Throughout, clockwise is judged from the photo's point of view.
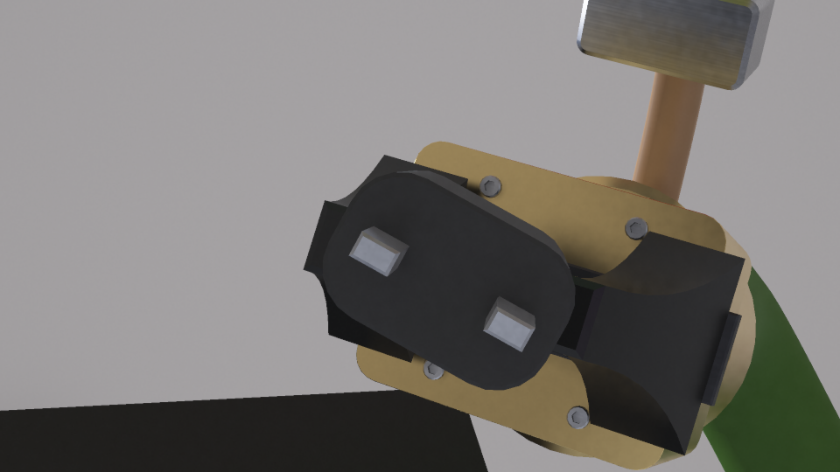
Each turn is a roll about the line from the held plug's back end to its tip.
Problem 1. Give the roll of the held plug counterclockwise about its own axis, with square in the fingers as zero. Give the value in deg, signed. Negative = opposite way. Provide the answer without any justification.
-13

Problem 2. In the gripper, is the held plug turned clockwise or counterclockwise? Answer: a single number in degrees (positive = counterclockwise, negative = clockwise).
-13
